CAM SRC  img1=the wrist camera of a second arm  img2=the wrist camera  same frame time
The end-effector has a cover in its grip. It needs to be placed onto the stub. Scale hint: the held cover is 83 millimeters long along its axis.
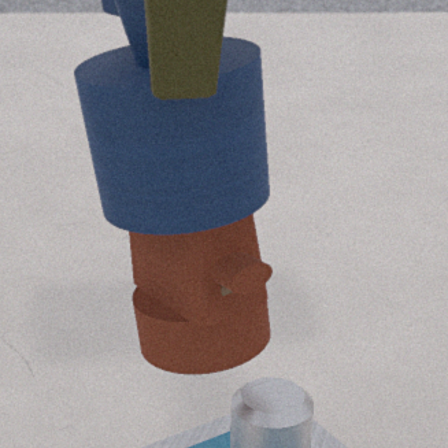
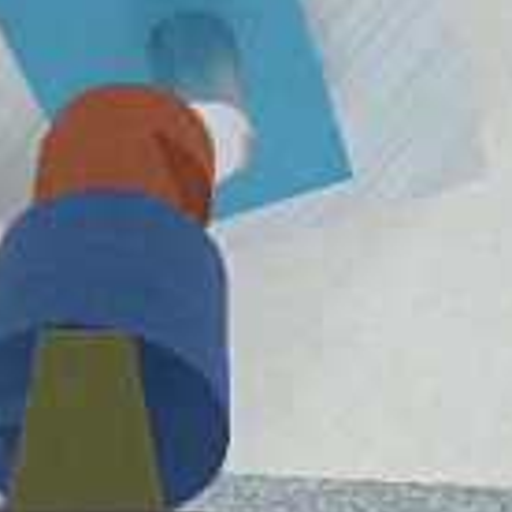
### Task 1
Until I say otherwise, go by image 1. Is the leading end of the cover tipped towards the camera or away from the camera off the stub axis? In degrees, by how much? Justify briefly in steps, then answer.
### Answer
If it were straight, the cover would be seen about 58° from end-on
It's seen about 61° from end-on
Its rear end leans 61 - 58 = 3° away from the camera, so its leading end points towards the camera
=> 3° towards

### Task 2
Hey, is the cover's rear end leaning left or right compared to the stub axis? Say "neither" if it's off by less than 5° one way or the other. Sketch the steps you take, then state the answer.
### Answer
Leading end at [205, 340]
30 mm back along its center line: [186, 202]
If it were straight, that would be at [207, 204]
The difference has a component of 21.0 px left
At about 5.33 px/mm, that's 21.0 / 5.33 = 3.9 mm
Its rear end leans asin(3.9 / 30) = 7° that way, so its leading end points right
=> left

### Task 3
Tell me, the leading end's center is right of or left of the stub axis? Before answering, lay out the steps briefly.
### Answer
Leading end at [205, 340], stub at [272, 394]
Gap along the axis ≈ 10.0 mm
Pushed straight on, it lands at [205, 381]
Its miss has a component of 68.2 px left
Scale that way ≈ 4.89 px/mm
Offset = 68.2 / 4.89 = 13.9 mm
=> left

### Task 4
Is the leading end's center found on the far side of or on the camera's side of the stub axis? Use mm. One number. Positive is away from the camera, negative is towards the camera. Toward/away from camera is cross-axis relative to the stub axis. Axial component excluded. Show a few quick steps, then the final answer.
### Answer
Image 1: leading end at [205, 340], stub at [272, 394]
Image 2: leading end at [129, 156], stub at [203, 151]
Let g be the gap along the axis, d the offset away from image 1's camera, and s the offset to the right in image 1
s ≈ -13.9 mm
In image 1 it looks 10.1 mm out along the axis: 0.82 g + 0.57 d + 0.02 s = 10.1
In image 2 it looks -0.9 mm out along the axis: 0.61 g - 0.73 d + 0.3 s = -0.9
Solving: g = 10.0 mm, d = 3.9 mm
=> 3.9
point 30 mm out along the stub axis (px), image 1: [279, 263]
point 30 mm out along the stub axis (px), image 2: [220, 278]
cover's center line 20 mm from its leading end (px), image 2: [116, 235]
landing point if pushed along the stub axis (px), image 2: [127, 117]

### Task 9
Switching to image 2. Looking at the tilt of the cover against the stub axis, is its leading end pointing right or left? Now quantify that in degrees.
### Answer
6° right

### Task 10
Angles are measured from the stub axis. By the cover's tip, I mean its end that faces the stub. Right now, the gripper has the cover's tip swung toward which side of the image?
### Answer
Right
